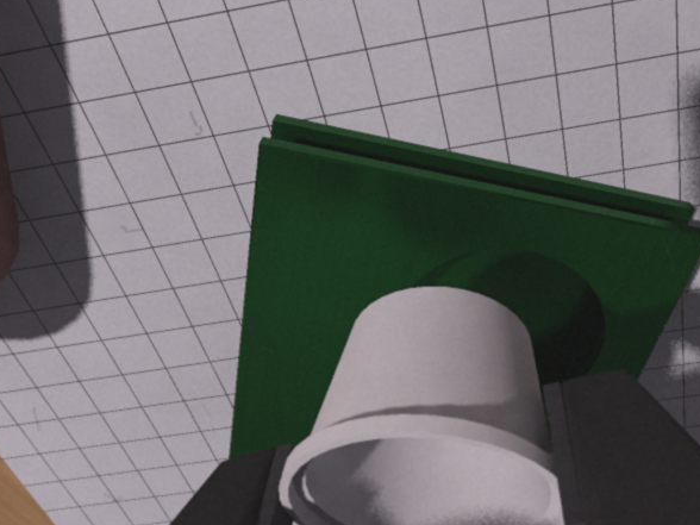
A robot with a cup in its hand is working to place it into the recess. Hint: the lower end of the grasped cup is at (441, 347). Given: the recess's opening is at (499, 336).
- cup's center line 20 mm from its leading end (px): (428, 483)
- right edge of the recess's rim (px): (605, 332)
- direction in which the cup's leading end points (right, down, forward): [0.06, -0.65, 0.75]
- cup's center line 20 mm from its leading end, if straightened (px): (438, 465)
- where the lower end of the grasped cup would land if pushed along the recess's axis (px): (443, 257)
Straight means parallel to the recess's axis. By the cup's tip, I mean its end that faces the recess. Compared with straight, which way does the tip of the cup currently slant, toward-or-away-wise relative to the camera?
Toward the camera
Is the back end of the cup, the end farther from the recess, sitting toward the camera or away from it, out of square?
Away from it
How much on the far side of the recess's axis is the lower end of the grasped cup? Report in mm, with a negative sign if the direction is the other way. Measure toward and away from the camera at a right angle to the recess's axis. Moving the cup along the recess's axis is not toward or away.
-18.3
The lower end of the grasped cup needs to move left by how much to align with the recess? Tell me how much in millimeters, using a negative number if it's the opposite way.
-9.4
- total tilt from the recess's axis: 11.1°
